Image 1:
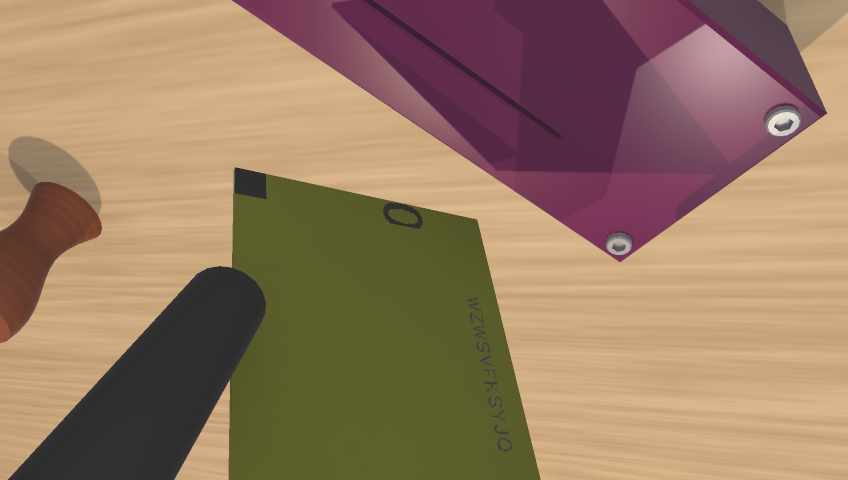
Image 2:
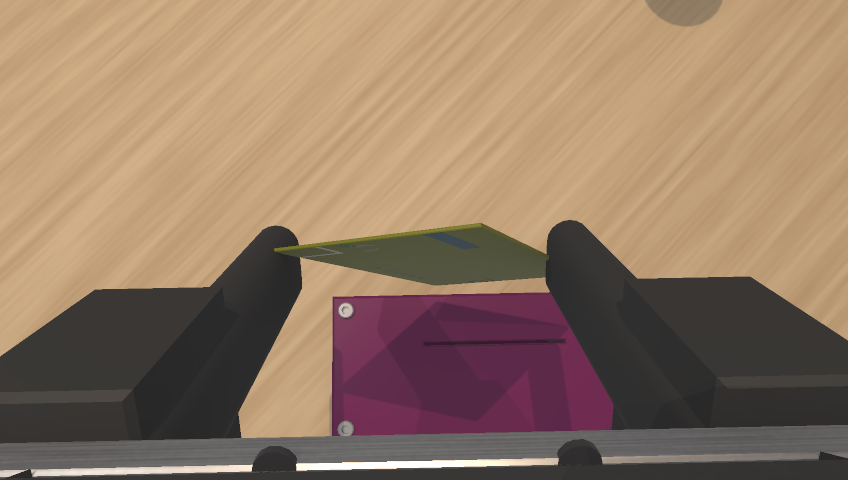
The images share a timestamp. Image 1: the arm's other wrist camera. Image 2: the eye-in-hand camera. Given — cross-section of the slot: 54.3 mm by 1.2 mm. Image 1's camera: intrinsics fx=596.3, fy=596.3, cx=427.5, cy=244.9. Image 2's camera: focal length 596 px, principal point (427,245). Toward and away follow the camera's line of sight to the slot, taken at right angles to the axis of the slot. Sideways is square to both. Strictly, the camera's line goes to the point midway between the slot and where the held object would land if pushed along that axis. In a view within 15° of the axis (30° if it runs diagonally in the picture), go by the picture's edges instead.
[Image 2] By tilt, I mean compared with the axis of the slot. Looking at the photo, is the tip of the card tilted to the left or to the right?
To the right.
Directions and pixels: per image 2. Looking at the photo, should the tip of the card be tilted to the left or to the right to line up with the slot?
To the left.
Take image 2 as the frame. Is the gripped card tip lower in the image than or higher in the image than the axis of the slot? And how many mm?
22 mm higher
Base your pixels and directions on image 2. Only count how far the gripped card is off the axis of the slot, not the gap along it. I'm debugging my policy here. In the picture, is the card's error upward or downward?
Upward
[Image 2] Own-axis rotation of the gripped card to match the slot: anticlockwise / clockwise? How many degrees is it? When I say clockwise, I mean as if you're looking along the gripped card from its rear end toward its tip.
0°
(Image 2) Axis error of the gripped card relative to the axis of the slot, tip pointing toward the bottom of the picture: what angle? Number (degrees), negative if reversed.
+1
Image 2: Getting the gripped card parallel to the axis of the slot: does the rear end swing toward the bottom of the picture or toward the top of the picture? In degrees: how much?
1° down
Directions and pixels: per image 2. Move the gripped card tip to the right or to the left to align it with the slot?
left
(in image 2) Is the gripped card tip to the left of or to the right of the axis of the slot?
right
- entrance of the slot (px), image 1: (459,66)
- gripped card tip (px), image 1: (368,196)
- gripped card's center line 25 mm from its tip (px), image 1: (383,306)
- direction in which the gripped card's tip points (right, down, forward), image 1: [-0.16, -0.84, 0.52]
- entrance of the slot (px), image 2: (494,342)
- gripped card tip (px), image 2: (505,279)
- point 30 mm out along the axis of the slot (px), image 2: (503,342)
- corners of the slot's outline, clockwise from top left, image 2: (426,342), (562,339), (562,342), (426,345)
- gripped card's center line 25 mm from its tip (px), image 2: (476,270)
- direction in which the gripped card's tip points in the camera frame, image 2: [0.47, 0.15, 0.87]
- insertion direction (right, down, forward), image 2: [0.00, 0.16, 0.99]
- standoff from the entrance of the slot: 26 mm
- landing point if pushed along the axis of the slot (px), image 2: (496,286)
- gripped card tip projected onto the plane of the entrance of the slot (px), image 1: (403,130)
